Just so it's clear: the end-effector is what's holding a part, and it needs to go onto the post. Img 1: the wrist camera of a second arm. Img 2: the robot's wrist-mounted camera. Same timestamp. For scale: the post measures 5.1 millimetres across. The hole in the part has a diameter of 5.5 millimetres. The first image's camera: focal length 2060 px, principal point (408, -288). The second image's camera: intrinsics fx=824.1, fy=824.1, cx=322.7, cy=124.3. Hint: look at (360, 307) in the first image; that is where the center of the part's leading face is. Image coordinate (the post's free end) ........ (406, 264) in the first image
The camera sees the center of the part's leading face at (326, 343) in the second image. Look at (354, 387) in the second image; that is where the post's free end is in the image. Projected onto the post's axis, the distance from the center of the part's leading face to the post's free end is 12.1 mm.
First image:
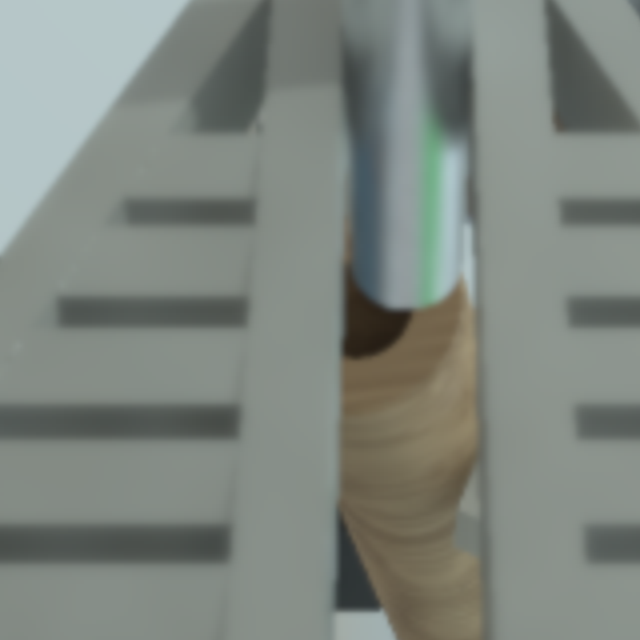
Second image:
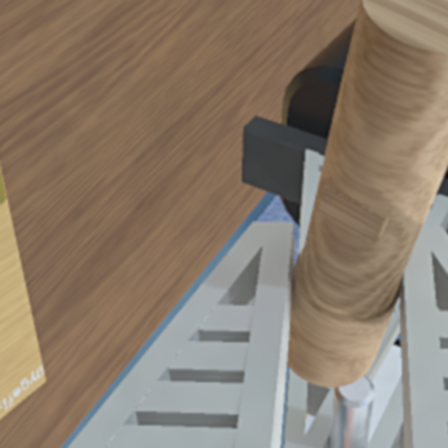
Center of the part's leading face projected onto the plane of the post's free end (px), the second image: (321, 408)
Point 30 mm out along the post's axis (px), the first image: (404, 548)
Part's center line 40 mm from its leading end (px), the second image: (414, 64)
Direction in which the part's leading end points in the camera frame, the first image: [-0.15, -0.67, -0.73]

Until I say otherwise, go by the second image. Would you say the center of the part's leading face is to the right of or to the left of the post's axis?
Left
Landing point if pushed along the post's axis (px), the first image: (357, 175)

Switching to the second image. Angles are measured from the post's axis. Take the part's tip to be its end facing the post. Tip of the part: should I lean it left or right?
Right.

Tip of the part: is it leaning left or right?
Left.
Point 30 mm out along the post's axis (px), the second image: (375, 204)

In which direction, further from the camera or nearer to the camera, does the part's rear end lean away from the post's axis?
Nearer

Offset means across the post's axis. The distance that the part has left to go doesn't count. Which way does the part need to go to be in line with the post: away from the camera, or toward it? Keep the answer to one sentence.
It needs to go away from the camera.

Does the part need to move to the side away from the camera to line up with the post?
Yes
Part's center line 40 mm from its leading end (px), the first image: (464, 590)

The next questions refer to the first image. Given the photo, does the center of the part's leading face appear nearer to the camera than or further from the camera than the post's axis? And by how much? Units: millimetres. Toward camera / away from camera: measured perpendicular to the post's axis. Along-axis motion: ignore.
Further, 5 mm
